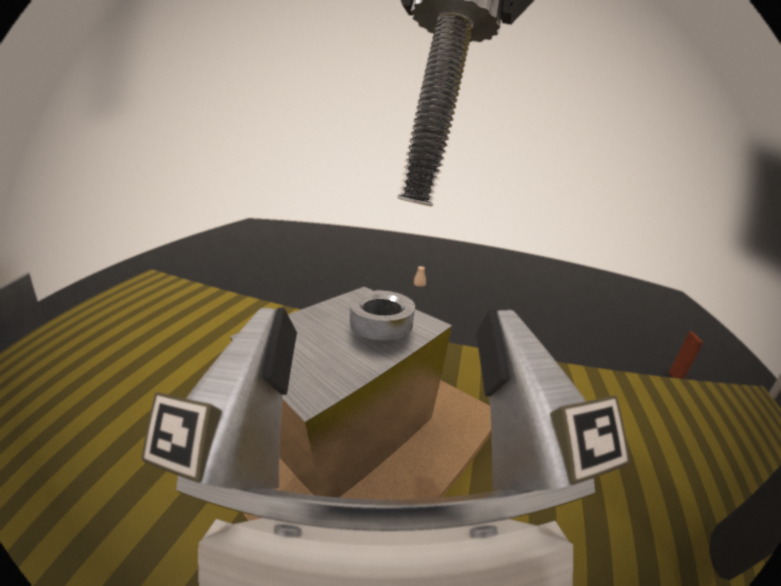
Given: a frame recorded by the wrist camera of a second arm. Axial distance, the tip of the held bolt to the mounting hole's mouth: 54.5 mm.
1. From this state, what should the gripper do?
Tilt the held bolt's rear end 8° left and 3° to the near side, pivoting on its leading end. Shift the held bolt 12.8 mm left and 9.0 mm to the near side. Then slide it straight in.
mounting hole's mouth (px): (382, 304)
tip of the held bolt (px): (414, 202)
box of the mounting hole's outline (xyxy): [362, 295, 402, 313]
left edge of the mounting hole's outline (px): (362, 302)
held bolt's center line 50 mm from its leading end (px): (435, 109)
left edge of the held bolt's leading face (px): (397, 198)
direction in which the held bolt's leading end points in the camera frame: [-0.20, 0.91, 0.37]
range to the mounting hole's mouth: 15.6 cm
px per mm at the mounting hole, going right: 1.8
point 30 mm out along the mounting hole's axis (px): (385, 250)
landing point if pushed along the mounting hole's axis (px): (406, 298)
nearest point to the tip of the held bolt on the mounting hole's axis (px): (388, 202)
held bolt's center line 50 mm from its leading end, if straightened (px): (422, 106)
